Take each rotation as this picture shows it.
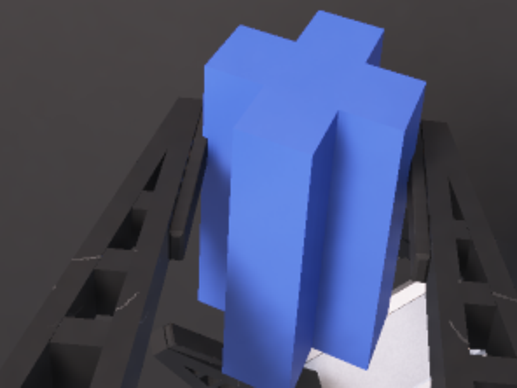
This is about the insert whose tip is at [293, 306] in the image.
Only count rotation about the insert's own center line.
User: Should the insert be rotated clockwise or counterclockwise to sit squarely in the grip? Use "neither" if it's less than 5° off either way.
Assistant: Counterclockwise
